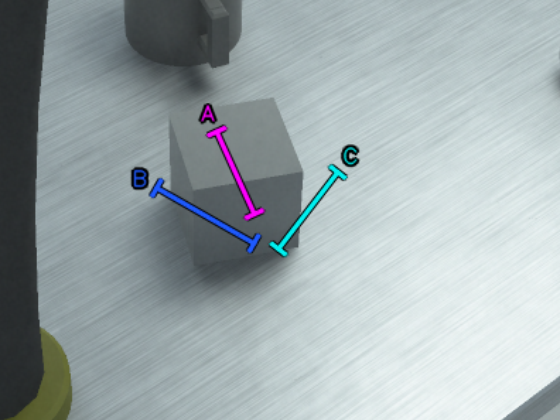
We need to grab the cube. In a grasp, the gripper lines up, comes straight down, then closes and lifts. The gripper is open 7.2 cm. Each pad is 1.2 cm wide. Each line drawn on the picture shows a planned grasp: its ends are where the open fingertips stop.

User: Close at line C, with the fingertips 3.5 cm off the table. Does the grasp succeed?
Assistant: No
